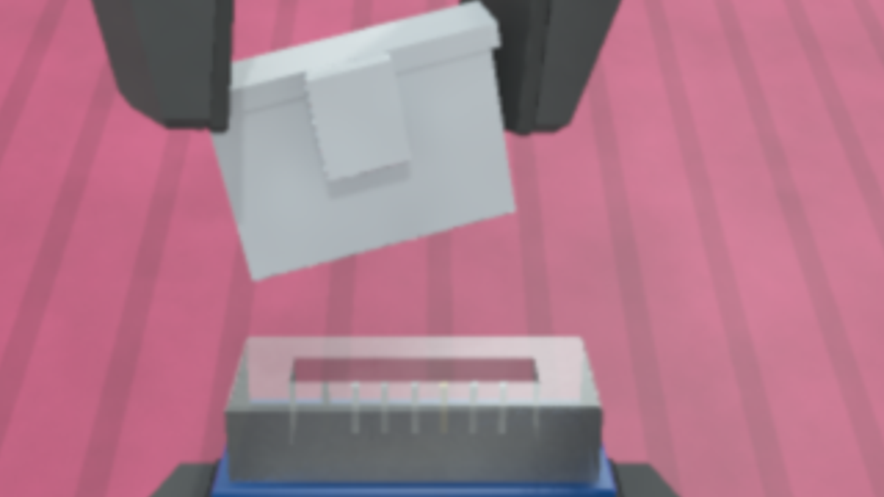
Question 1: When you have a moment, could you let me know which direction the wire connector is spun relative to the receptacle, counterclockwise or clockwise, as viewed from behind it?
Counterclockwise
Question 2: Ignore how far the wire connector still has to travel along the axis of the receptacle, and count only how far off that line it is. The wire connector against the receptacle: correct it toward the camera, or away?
away
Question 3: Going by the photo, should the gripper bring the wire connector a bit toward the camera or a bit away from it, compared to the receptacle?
A bit away from the camera, 7.9 mm.
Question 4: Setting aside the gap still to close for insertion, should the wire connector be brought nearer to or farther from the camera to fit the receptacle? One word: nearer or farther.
farther
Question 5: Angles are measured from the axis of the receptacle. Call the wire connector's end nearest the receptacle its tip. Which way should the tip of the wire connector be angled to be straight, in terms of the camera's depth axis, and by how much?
Toward the camera, 10°
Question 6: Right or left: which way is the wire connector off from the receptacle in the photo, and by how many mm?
Left, 3.2 mm
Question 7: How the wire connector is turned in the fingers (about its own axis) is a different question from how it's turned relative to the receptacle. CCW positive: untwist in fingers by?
+14°
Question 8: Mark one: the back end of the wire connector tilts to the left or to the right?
left
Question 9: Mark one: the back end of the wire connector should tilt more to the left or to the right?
right
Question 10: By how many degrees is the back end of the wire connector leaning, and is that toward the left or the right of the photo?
10°, toward the left.
